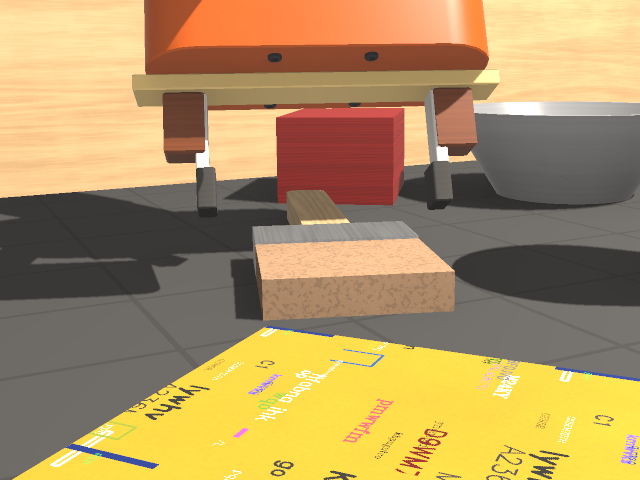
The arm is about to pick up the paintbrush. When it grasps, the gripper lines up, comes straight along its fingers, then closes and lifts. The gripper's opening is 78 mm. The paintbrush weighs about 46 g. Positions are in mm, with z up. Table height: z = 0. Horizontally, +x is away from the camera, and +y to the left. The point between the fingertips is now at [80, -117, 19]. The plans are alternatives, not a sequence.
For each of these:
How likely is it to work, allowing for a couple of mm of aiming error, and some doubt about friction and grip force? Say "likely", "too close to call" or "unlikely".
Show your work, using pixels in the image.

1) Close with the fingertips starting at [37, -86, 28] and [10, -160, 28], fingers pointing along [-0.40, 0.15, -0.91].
Open fingertips: [227, 208] and [481, 222]
Their height above the table: 28 mm
Way in: clear.
Between the pads: nothing. They close 15 mm short of it.
Answer: unlikely

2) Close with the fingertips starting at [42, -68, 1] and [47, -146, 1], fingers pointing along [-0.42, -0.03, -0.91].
Open fingertips: [175, 288] and [415, 281]
Their height above the table: 1 mm
Way in: a finger hits the paintbrush at [419, 240].
Answer: unlikely

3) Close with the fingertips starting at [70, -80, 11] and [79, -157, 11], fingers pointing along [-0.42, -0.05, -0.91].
Open fingertips: [220, 239] and [436, 231]
Their height above the table: 11 mm
Way in: clear.
The fingers overlap it by 5 mm from their tips.
Width at the pads: 55 mm
Once gripped, the pads press on it head-on.
Weight: about 46 g
Center of mass: [331, 246]
The pads can hold that.
Answer: likely

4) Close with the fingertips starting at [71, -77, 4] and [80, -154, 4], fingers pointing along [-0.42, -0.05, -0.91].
Open fingertips: [212, 256] and [427, 248]
Their height above the table: 4 mm
Way in: clear.
The fingers overlap it by 11 mm from their tips.
Width at the pads: 55 mm
Once gripped, the pads press on it head-on.
Weight: about 46 g
Center of mass: [331, 246]
The pads can hold that.
Answer: likely

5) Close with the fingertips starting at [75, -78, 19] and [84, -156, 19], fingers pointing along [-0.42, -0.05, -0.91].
Open fingertips: [217, 212] and [431, 205]
Their height above the table: 19 mm
Way in: clear.
Between the pads: nothing. They close 4 mm short of it.
Answer: unlikely
